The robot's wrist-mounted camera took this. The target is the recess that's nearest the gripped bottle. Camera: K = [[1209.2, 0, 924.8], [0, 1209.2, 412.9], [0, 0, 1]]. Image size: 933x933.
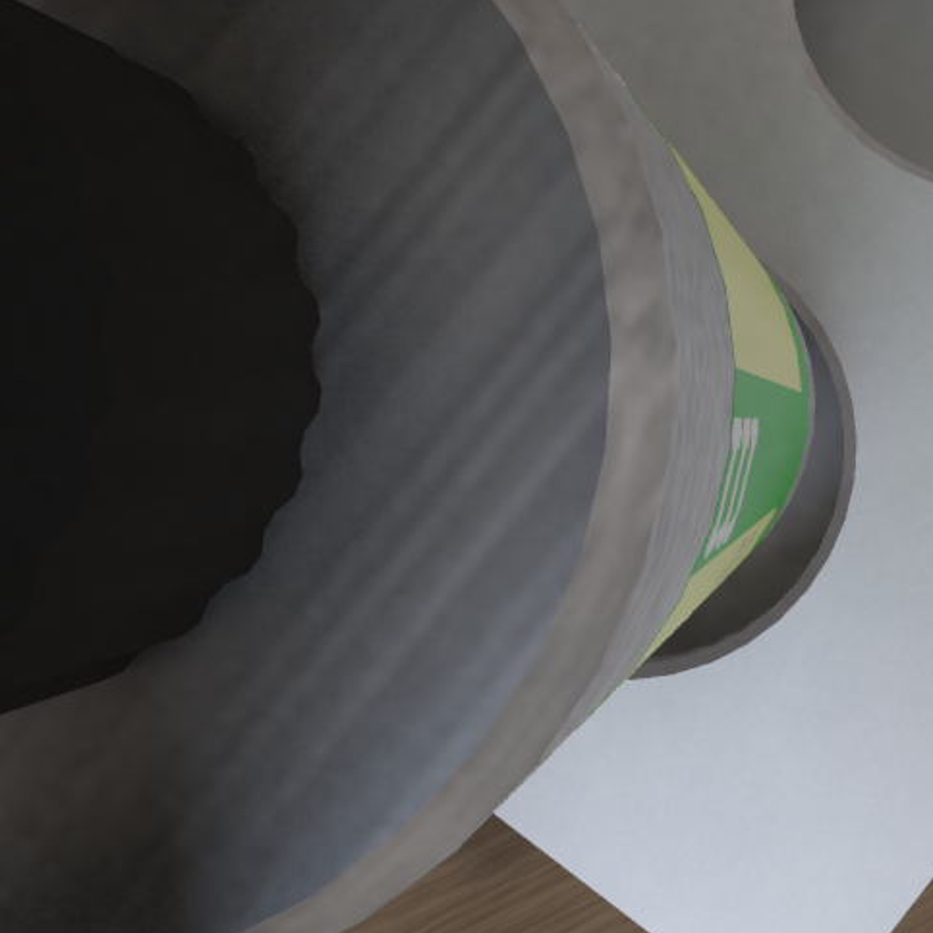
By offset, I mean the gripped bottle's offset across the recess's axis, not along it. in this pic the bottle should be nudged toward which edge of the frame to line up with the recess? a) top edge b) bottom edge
b

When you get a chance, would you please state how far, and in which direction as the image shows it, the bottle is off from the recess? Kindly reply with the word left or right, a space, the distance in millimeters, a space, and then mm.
right 1.6 mm

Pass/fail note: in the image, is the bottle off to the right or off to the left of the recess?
Off to the right
